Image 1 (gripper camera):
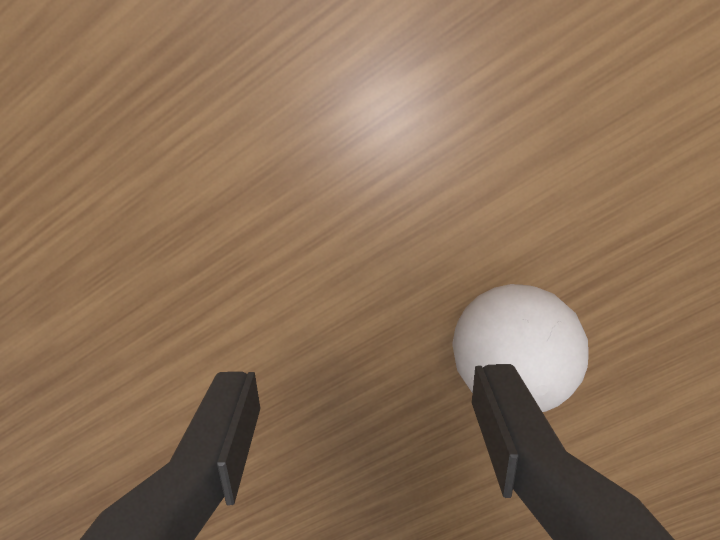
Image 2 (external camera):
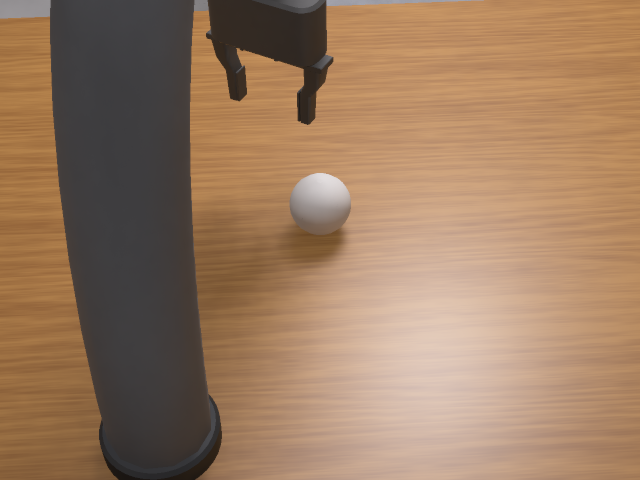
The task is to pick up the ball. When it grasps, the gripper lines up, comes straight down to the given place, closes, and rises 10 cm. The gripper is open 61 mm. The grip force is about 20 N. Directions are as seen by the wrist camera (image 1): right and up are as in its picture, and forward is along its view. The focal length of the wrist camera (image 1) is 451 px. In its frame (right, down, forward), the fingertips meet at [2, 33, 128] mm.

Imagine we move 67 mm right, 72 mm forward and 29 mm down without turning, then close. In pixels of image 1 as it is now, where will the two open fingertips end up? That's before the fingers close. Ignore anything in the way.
[445, 412] and [582, 408]

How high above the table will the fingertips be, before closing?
38 mm

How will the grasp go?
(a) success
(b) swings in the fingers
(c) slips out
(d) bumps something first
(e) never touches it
c
